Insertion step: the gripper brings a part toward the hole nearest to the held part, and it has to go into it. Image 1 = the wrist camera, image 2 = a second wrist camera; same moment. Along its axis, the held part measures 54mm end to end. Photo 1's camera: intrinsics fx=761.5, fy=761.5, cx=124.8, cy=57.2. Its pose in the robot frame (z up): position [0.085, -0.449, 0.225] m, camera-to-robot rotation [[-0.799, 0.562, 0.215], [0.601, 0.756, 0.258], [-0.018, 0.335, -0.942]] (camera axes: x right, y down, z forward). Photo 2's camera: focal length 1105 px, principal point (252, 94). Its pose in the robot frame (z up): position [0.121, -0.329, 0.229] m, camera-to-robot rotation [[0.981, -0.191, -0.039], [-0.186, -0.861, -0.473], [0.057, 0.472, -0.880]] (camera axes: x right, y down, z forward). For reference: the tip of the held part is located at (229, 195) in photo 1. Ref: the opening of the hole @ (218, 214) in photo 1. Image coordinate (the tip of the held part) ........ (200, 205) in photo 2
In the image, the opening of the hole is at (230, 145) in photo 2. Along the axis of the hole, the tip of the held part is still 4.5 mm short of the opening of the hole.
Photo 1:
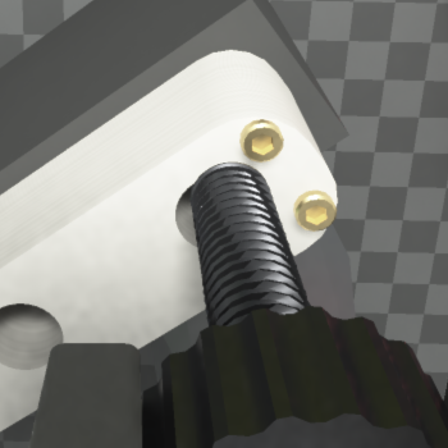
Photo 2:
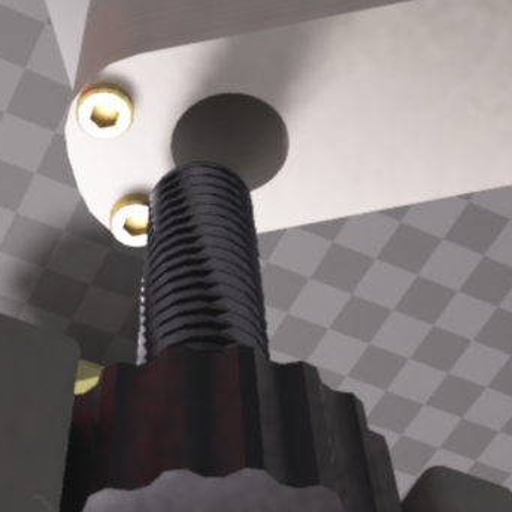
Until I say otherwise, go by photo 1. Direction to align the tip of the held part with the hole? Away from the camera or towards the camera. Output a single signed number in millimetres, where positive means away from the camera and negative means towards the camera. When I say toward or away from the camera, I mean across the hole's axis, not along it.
5.6

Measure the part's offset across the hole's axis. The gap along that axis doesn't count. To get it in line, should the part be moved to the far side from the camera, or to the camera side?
To the far side from the camera, 5.6 mm.

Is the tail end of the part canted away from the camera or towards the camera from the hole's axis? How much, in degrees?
2 degrees away

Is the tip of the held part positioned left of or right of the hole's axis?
Right

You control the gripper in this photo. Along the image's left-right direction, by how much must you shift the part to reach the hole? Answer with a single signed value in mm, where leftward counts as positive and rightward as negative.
+2.2 mm

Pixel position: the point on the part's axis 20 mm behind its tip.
(250, 282)

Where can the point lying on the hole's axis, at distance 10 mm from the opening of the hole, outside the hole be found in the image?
(225, 251)

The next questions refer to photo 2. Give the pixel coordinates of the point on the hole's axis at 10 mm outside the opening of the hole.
(234, 194)

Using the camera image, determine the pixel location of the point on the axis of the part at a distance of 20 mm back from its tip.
(203, 317)

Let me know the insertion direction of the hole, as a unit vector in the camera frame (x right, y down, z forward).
[-0.06, -0.47, 0.88]

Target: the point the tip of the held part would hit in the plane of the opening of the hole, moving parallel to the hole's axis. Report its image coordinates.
(199, 183)

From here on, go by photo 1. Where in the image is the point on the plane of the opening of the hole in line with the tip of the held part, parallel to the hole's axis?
(226, 180)
